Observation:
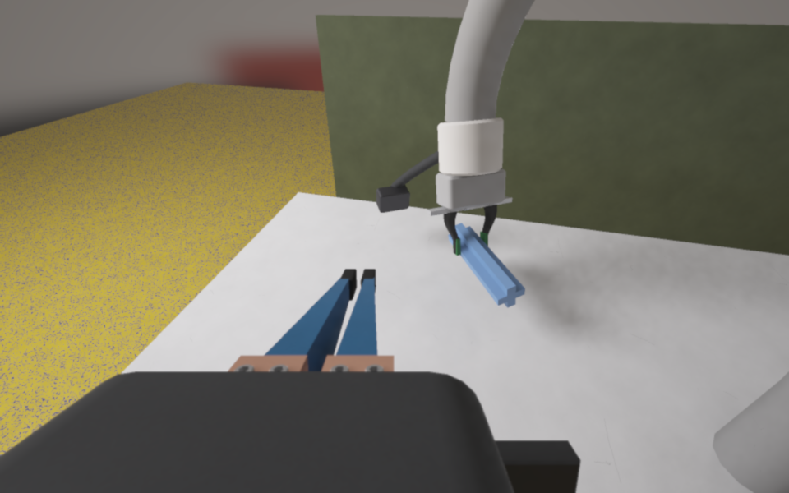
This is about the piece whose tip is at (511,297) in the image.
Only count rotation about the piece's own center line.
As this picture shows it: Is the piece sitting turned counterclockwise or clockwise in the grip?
counterclockwise
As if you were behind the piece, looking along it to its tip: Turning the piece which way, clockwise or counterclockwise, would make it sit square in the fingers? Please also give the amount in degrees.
counterclockwise, 15°
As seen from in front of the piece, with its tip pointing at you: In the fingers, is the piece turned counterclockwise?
yes
